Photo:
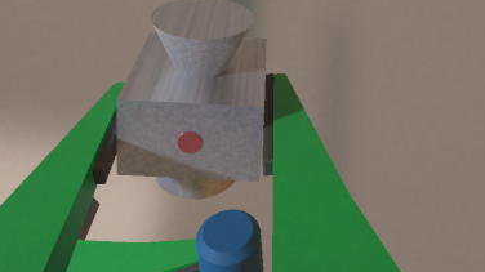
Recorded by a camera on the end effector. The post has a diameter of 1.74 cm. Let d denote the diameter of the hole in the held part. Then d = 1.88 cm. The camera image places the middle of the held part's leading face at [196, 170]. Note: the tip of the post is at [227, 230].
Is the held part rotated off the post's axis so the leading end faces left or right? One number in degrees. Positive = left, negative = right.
8

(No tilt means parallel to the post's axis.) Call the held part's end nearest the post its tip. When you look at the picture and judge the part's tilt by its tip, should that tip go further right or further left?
The tip should go further right.

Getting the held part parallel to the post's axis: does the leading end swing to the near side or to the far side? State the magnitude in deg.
4° to the far side

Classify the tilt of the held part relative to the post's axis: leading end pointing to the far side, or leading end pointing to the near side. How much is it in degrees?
4° to the near side

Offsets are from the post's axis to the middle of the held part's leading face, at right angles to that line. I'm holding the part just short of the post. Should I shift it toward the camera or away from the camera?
I should shift it toward the camera.

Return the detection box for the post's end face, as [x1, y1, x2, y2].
[202, 209, 252, 252]

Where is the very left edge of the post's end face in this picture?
[202, 235]

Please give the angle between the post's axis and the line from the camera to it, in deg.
42

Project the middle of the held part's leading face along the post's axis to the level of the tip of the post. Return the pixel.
[203, 220]

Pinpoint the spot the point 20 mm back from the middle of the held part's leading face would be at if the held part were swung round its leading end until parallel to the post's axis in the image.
[188, 107]
